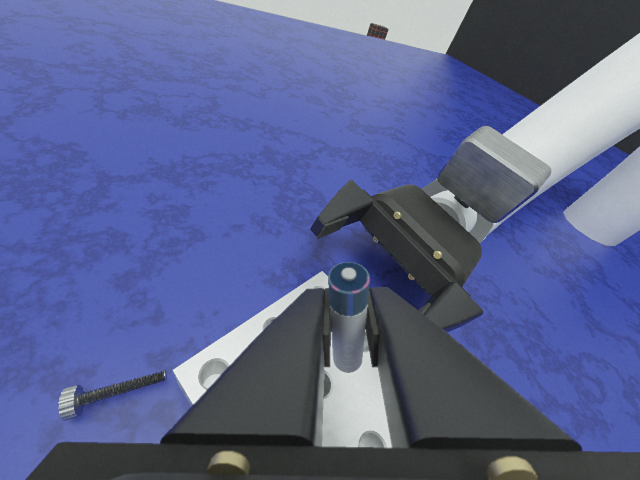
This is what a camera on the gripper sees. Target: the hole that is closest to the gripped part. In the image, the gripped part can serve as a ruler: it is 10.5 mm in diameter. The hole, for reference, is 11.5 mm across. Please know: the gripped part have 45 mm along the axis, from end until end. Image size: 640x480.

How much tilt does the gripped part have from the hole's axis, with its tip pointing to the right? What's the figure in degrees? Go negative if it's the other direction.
+18
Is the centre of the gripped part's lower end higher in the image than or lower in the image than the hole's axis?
Lower
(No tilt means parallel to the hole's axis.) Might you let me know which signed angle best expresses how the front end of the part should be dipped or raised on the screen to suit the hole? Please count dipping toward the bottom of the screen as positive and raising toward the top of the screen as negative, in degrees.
-6°
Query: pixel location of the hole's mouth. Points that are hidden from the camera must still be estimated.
(319, 383)
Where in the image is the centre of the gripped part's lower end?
(347, 358)
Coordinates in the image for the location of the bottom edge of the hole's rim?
(319, 397)
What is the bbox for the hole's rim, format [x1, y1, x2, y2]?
[307, 370, 331, 397]
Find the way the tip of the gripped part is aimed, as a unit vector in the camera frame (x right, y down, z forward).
[0.06, 0.75, 0.66]
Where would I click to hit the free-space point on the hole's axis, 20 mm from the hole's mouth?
(332, 369)
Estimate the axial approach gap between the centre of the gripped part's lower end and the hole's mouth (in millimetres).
39
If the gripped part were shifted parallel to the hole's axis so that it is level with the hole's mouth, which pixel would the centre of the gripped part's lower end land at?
(319, 388)
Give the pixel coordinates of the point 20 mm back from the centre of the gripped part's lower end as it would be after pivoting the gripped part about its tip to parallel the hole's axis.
(369, 335)
